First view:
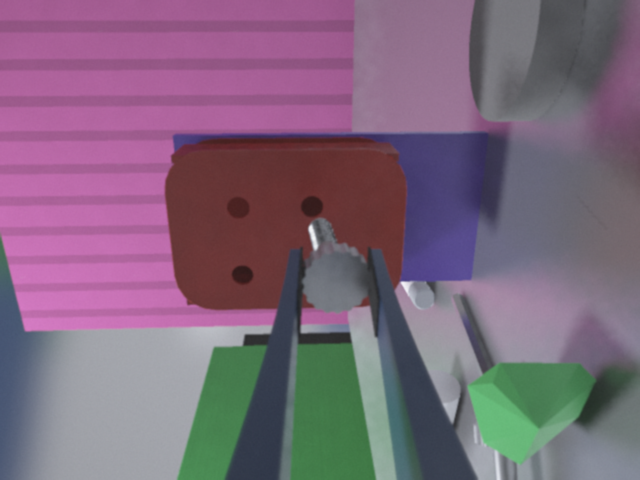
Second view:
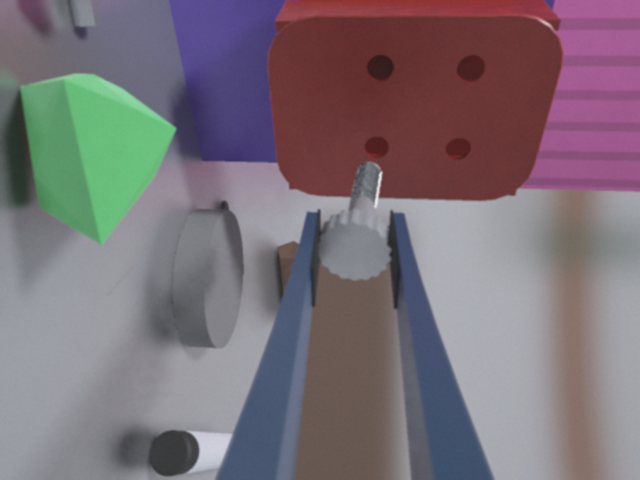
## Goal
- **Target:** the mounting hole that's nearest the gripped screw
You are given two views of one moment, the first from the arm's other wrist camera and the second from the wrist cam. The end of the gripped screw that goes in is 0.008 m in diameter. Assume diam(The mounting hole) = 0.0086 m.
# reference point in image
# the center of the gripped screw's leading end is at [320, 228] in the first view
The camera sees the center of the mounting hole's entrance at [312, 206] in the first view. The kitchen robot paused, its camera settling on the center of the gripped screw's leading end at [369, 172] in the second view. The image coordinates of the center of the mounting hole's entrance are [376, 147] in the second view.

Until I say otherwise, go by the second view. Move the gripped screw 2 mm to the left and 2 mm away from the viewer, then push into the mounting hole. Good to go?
No. That move goes the wrong way. Swing the gripped screw's rear end 4.3° to the right, pivoting on its tip. Move the gripped screw 2 mm to the right and 2 mm away from the viewer. Then slide it straight in.
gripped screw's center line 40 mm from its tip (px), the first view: [336, 281]
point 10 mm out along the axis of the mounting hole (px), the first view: [312, 215]
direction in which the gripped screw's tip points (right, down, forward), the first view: [-0.11, -0.38, 0.92]
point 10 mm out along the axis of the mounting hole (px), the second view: [376, 162]
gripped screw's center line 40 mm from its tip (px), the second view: [354, 250]
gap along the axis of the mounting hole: 19 mm
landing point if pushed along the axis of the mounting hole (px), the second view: [370, 142]
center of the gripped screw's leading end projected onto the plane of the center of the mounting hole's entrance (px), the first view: [318, 211]
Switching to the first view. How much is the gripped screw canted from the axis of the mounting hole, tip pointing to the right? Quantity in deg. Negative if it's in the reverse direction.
-4.2
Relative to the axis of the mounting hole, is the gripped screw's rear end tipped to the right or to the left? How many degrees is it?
right, 4.2°
